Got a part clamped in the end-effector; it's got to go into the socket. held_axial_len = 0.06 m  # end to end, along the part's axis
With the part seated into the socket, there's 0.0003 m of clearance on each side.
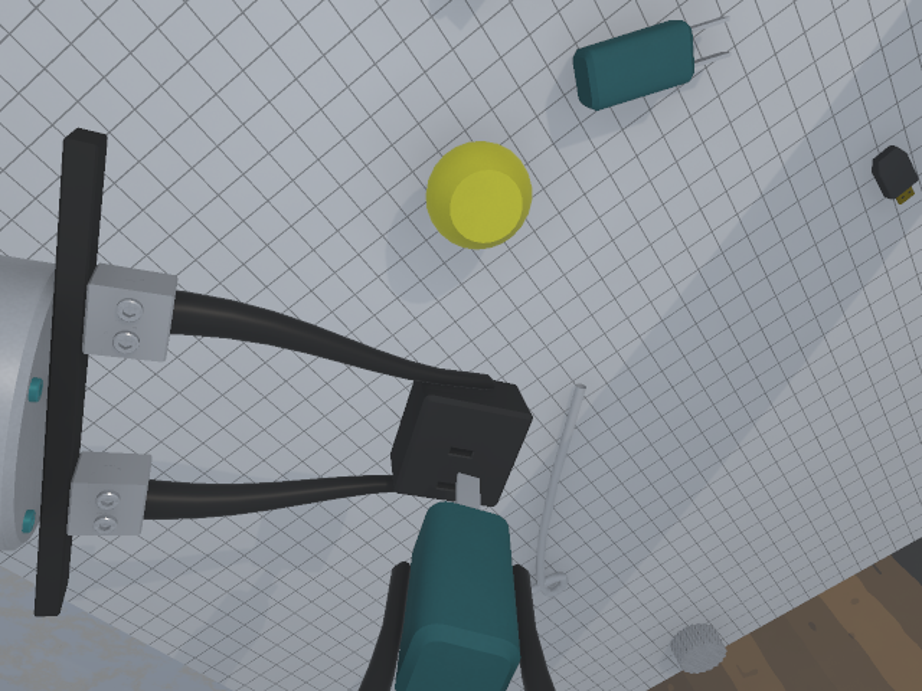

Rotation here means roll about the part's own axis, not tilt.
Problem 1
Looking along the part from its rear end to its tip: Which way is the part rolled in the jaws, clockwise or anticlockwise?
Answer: clockwise

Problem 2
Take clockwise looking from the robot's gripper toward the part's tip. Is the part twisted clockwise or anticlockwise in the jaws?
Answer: clockwise
